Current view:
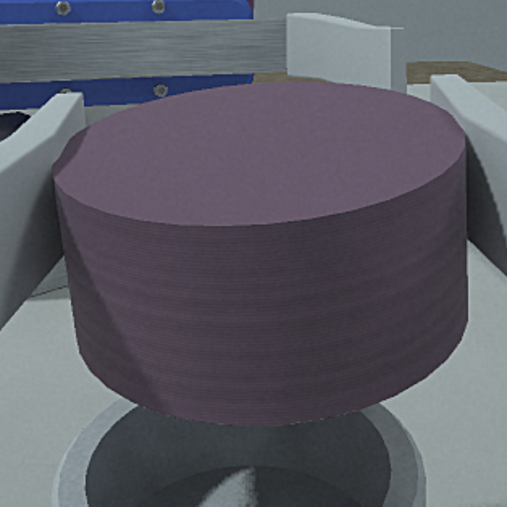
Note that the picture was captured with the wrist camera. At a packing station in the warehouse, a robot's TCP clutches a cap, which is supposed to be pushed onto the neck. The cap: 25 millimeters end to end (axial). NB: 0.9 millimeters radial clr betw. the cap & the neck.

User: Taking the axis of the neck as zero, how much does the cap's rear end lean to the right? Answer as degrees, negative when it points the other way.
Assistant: -2

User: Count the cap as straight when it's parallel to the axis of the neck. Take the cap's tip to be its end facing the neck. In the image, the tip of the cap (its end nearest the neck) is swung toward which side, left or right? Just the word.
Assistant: right
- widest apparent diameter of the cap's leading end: 392 px
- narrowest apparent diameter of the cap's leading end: 204 px
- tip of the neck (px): (237,461)
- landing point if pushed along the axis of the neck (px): (275,400)
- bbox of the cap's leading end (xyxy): [76, 221, 468, 427]
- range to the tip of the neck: 13.2 cm
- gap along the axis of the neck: 16 mm
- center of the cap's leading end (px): (270,303)
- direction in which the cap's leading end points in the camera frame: [0.08, 0.96, 0.26]

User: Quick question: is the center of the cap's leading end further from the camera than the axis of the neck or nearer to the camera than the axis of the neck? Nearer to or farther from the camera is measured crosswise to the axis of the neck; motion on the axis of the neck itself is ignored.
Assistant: further

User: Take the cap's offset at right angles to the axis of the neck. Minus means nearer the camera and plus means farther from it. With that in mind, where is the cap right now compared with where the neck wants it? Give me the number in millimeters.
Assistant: +13 mm
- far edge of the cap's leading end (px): (262,222)
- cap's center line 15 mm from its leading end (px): (262,208)

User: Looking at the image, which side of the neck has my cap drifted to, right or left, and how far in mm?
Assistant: Right, 6 mm

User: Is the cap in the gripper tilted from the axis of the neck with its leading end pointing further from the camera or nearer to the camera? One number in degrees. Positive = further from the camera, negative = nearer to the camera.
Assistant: 1

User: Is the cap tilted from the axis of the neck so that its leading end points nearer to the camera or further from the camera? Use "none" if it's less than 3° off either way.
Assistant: none
